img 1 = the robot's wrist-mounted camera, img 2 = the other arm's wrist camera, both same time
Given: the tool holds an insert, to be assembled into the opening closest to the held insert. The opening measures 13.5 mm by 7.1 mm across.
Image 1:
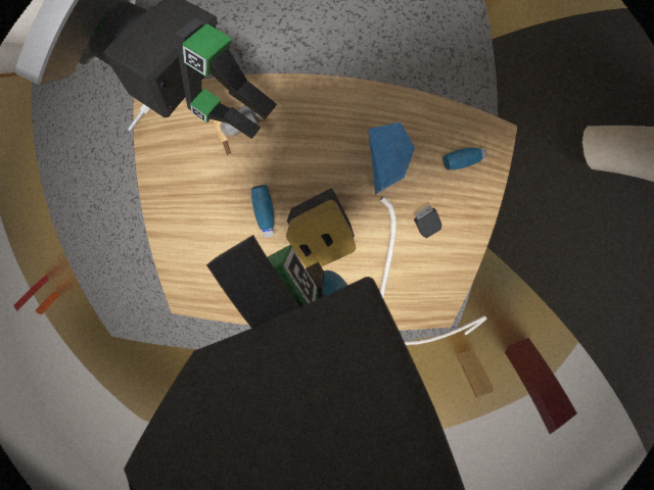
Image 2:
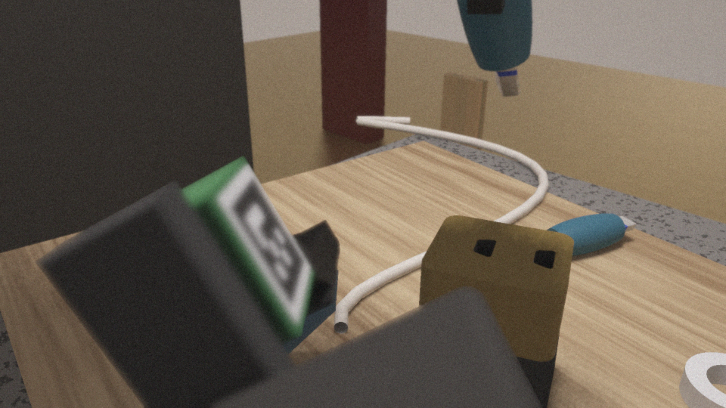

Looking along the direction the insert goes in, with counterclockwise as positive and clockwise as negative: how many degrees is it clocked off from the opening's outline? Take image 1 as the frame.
22°
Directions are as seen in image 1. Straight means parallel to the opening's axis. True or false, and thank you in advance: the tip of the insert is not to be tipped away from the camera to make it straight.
True
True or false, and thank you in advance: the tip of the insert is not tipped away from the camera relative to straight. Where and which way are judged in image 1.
False
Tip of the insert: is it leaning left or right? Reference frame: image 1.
Left.
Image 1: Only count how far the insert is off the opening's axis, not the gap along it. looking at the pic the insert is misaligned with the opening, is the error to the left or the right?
to the left
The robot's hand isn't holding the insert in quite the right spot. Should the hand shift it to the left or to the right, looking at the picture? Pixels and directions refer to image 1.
It should shift it to the right.
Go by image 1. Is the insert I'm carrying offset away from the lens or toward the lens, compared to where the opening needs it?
It's offset toward the lens.
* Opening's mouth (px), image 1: (327, 239)
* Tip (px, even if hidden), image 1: (326, 279)
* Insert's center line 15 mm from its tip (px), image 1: (327, 285)
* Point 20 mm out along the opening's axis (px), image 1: (328, 250)
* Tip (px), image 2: (507, 88)
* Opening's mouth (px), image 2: (484, 247)
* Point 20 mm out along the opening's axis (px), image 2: (490, 198)
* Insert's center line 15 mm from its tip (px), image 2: (501, 47)
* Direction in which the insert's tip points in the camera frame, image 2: [0.28, 0.73, 0.62]
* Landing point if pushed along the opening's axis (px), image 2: (488, 251)
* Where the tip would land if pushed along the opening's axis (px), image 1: (324, 238)
